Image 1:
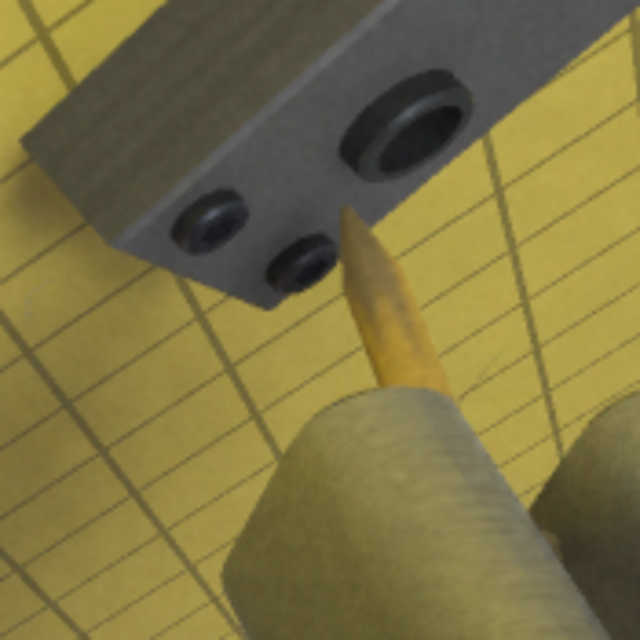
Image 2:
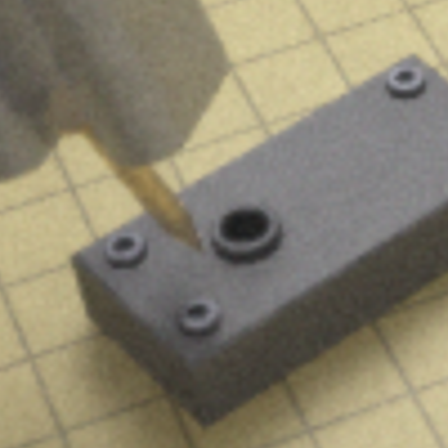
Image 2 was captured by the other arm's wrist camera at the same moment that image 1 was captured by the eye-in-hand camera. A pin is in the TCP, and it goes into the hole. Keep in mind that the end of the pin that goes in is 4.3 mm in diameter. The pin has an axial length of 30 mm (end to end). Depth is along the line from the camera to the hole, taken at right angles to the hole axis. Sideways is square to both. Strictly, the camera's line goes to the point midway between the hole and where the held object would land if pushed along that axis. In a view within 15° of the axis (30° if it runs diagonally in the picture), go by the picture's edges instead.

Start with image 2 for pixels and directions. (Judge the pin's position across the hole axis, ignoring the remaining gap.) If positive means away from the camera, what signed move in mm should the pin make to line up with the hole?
+3.3 mm
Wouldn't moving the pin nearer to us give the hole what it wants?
No
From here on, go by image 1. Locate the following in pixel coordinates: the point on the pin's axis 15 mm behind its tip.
(411, 378)
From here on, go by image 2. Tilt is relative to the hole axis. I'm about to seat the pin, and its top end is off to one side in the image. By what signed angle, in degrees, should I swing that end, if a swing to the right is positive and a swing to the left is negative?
20.2°
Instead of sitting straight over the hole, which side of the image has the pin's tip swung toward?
Right
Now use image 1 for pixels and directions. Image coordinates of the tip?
(345, 207)
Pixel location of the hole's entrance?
(419, 139)
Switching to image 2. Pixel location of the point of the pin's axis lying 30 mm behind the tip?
(77, 103)
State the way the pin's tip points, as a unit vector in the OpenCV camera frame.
[0.35, 0.57, 0.74]
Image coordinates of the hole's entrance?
(244, 225)
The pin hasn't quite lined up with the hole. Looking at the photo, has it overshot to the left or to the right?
It has overshot to the left.
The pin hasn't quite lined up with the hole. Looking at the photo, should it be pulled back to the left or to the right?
It should be pulled back to the right.
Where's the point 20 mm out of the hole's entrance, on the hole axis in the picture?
(220, 113)
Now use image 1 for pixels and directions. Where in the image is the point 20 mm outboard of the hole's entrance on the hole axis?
(622, 335)
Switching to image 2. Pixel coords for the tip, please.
(201, 251)
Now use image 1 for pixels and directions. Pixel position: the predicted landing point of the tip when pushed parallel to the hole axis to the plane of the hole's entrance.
(343, 205)
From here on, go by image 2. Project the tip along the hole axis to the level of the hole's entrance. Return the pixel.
(202, 252)
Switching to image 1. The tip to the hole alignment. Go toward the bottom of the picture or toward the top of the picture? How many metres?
Up, 0.0069 m
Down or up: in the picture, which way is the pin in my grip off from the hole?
down
